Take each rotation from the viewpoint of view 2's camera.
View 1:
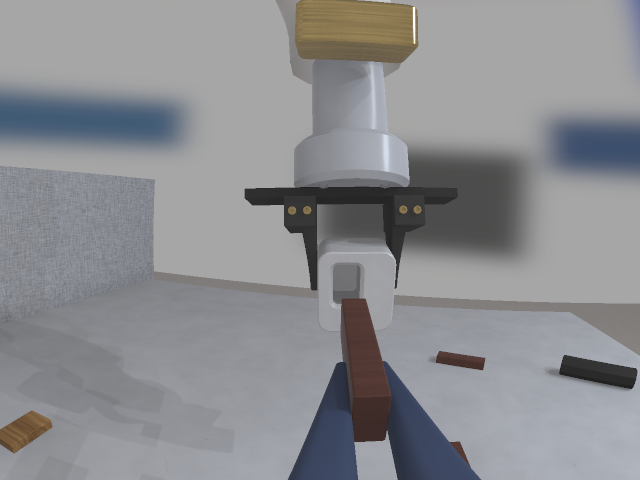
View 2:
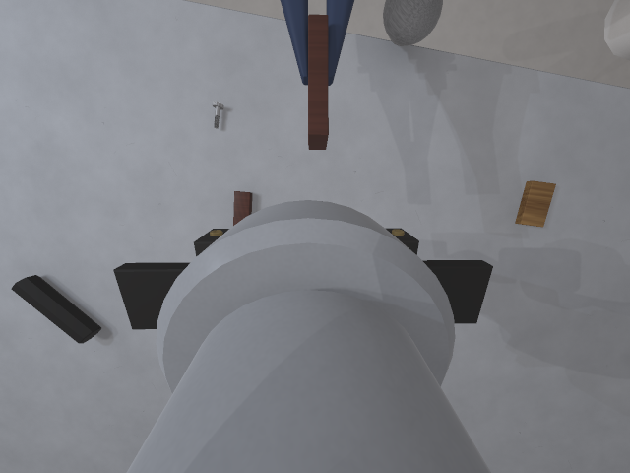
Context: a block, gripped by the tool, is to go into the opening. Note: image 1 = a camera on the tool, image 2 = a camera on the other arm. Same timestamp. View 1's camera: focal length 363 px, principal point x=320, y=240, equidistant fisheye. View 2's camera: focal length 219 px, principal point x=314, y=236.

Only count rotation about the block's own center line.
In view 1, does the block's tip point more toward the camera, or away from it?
away
